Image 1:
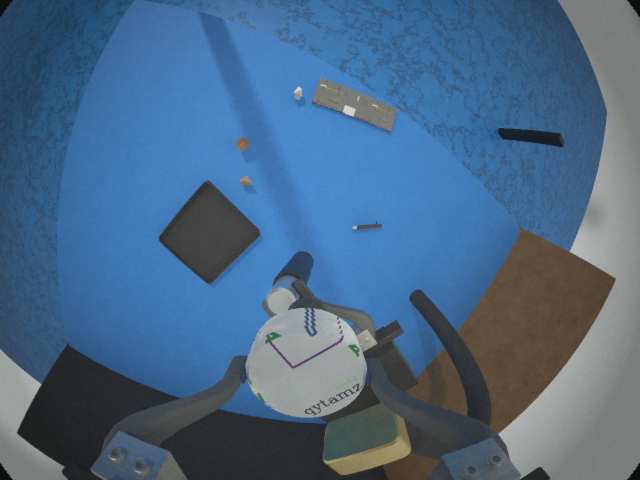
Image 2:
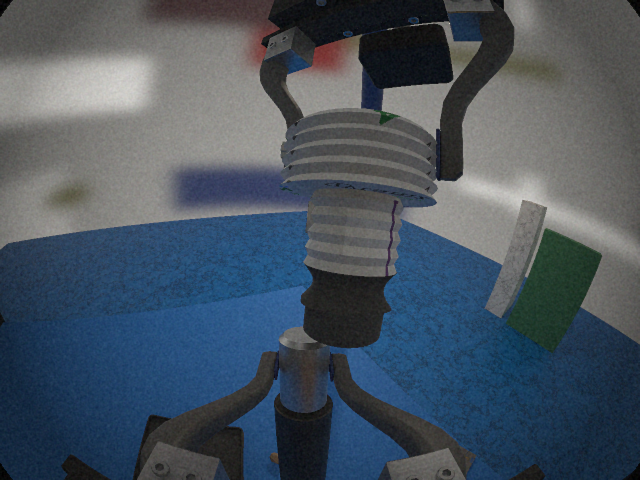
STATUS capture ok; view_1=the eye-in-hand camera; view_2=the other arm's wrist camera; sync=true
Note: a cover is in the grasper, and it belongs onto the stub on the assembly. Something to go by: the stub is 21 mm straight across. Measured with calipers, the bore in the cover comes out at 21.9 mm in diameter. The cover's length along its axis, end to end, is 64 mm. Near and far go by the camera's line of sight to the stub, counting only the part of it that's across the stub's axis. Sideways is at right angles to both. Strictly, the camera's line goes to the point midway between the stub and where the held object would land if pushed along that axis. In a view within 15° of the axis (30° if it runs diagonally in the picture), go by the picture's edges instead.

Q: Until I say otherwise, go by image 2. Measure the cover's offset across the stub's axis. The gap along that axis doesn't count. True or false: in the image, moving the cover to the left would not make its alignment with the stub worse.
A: True

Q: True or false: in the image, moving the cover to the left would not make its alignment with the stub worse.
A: True

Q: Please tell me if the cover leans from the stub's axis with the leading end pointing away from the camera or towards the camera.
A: away

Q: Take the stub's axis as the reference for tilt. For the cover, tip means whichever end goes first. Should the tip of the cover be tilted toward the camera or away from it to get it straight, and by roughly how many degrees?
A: Toward the camera, 2.4°

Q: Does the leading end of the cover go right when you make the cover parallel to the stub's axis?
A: yes

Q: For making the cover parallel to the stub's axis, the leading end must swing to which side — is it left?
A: no

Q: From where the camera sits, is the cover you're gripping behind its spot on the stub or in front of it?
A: In front

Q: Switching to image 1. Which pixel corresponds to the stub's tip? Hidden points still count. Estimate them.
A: [280, 303]

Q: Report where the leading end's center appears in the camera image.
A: [307, 316]

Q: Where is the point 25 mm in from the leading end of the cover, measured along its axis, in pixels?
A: [306, 335]

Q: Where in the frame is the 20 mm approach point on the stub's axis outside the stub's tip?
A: [273, 315]

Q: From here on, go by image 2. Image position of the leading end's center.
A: [341, 330]

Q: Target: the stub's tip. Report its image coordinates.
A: [304, 334]

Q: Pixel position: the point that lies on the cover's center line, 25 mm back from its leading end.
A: [351, 258]

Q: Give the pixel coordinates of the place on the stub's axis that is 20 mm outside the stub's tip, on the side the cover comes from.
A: [306, 286]

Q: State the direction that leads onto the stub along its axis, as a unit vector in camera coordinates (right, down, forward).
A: [-0.04, 1.00, 0.02]

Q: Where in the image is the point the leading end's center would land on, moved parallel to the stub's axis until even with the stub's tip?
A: [340, 351]

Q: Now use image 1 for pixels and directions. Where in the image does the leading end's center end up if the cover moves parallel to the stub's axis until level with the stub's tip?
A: [308, 311]
